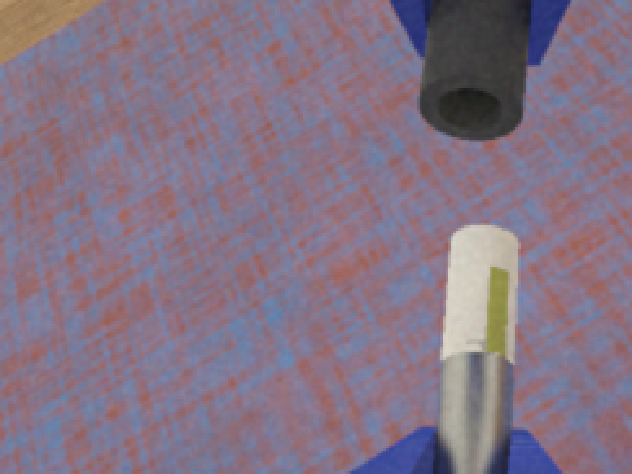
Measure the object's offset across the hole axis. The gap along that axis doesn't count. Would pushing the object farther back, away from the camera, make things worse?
Yes
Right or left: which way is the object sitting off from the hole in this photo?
right
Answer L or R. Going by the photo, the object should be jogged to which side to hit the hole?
L
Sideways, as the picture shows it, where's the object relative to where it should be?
Too far right
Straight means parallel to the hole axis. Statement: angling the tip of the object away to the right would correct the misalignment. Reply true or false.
true
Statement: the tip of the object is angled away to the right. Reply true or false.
false
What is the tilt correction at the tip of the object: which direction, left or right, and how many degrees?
Right, 2°
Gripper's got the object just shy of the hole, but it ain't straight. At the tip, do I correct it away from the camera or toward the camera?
Toward
